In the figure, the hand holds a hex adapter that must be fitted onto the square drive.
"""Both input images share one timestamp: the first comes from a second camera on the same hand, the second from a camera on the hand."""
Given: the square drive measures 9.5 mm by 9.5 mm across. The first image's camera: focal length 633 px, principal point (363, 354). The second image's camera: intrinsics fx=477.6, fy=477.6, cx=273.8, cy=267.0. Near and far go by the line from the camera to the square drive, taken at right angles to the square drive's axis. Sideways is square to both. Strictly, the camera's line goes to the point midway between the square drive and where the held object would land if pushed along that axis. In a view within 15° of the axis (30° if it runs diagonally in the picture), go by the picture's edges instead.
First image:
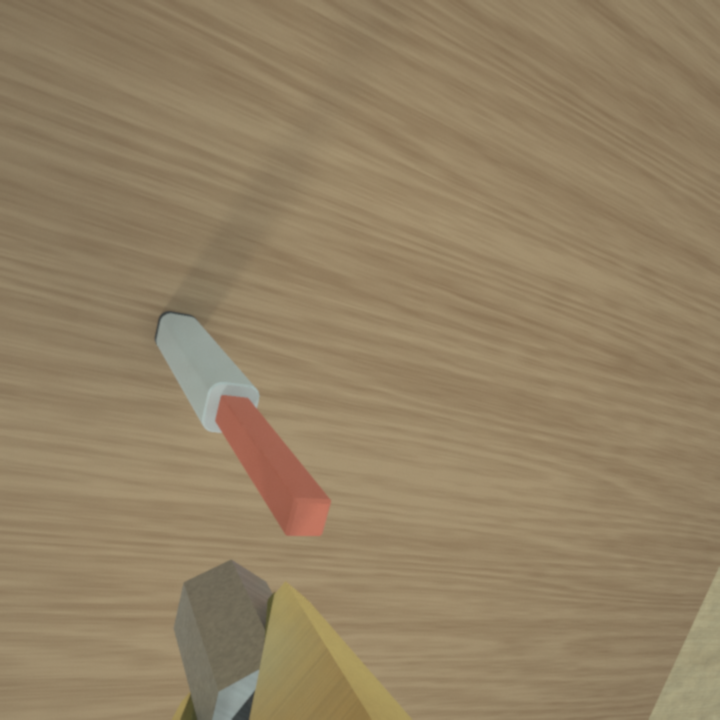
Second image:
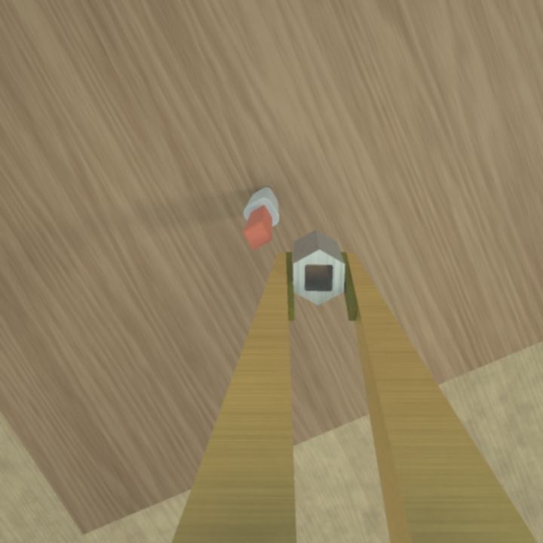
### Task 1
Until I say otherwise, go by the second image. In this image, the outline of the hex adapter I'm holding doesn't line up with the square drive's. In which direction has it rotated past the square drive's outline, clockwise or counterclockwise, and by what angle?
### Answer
Clockwise, 30°.
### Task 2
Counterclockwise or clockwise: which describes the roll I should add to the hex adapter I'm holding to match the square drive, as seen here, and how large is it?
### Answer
Counterclockwise, 30°.
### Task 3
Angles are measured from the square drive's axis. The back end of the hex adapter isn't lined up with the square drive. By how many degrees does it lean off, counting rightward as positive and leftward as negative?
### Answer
-2°
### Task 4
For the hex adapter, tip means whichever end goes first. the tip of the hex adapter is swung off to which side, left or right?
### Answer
right
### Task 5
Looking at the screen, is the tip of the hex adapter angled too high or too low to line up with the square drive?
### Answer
Too high
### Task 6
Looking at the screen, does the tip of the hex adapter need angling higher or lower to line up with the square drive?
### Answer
Lower
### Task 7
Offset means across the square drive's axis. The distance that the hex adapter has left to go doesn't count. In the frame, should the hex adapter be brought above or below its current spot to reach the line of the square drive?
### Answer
Above
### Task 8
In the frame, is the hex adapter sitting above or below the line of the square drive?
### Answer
Below
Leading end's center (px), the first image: (220, 603)
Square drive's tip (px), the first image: (309, 519)
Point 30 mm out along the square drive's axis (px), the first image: (367, 599)
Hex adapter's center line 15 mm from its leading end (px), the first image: (238, 647)
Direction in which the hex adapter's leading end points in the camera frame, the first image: [-0.42, -0.21, 0.88]
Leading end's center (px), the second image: (314, 253)
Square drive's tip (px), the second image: (257, 236)
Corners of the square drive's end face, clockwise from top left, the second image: (244, 232), (260, 223), (269, 239), (253, 248)
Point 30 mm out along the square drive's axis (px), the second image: (254, 249)
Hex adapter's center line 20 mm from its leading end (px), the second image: (317, 267)
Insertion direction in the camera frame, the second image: [0.00, -0.23, 0.97]
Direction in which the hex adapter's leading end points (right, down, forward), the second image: [0.04, -0.29, 0.96]
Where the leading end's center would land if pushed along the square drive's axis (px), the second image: (314, 251)
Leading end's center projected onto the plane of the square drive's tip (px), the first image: (215, 590)
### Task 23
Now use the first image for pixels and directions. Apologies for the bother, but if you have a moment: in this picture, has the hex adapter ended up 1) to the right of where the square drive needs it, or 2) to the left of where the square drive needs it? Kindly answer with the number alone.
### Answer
2
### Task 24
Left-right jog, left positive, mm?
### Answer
-25.0 mm
